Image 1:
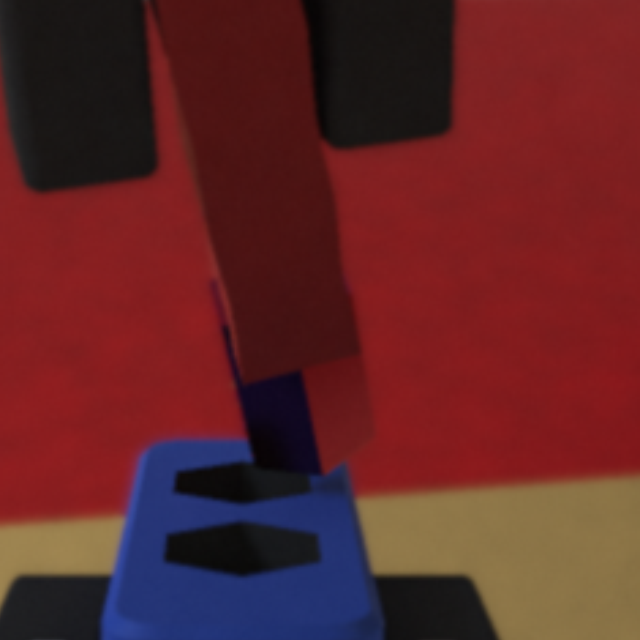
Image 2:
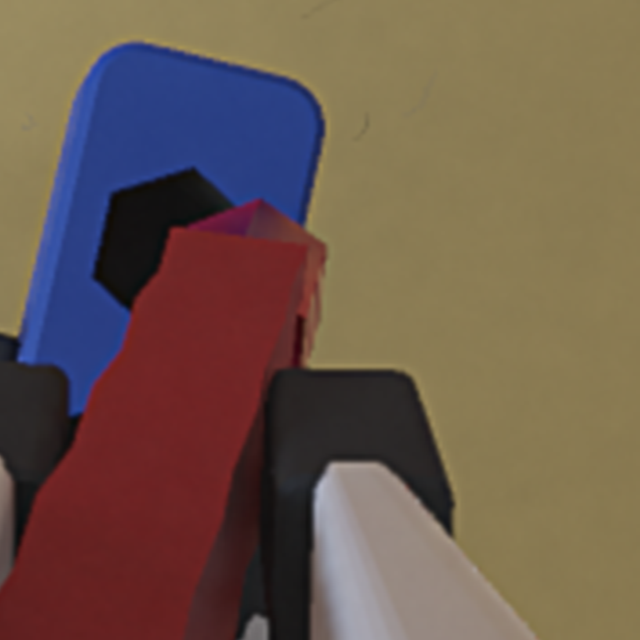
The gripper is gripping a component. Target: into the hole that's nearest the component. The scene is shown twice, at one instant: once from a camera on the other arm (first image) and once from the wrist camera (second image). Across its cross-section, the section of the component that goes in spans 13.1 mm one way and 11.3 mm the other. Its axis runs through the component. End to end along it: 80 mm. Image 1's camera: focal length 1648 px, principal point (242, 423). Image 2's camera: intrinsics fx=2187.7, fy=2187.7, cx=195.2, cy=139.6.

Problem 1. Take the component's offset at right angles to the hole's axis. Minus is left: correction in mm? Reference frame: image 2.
-5.8 mm

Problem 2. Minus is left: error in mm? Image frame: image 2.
5.8 mm

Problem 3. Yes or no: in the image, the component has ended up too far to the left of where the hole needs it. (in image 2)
No

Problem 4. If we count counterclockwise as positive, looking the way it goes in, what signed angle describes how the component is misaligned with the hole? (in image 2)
8°

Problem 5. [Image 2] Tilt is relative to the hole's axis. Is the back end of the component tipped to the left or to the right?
left

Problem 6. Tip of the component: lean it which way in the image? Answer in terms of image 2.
Left

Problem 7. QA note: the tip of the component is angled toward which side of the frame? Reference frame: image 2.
Right

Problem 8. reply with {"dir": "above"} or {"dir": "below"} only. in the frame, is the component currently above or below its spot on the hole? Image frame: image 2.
{"dir": "below"}

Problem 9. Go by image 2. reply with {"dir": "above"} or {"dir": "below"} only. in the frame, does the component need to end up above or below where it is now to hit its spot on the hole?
{"dir": "above"}

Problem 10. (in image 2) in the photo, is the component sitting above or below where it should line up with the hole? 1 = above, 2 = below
2

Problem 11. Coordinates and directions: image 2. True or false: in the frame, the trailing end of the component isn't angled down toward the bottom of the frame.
False

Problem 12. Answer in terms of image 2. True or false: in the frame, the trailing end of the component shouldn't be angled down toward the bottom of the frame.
True

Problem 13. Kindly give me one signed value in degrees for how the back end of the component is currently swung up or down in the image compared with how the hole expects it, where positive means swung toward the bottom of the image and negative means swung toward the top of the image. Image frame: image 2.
+23°
